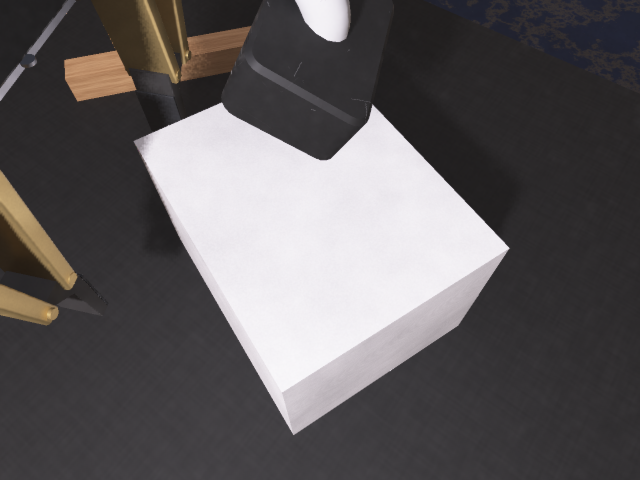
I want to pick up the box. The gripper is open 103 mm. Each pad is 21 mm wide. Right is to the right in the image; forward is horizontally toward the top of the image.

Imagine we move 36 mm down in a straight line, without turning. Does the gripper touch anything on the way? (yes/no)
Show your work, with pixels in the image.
Path of the gripper's tip: (132, 208) to (152, 242)
Height above the table: 69 mm to 34 mm
Nothing is in the way.
Answer: no
